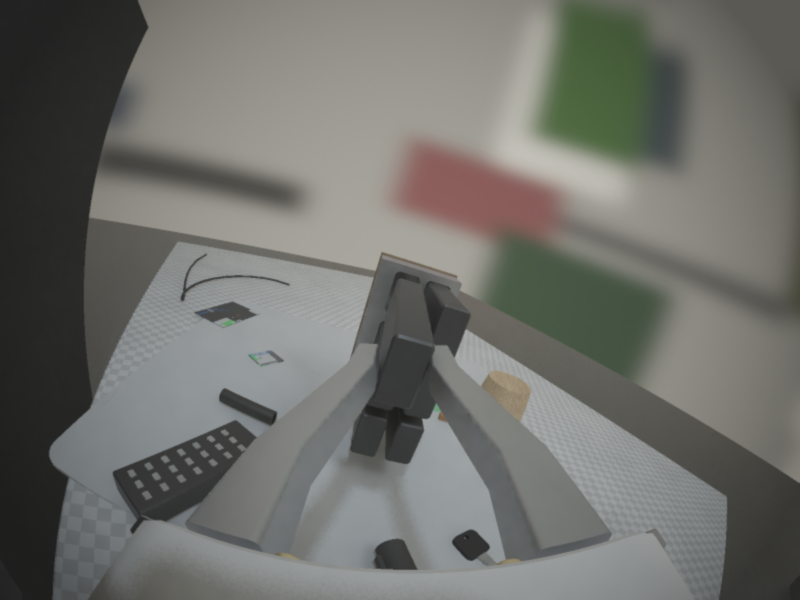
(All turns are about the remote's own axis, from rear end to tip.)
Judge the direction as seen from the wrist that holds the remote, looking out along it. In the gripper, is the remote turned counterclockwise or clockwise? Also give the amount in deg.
Clockwise, 16°

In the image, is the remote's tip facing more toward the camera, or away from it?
Away
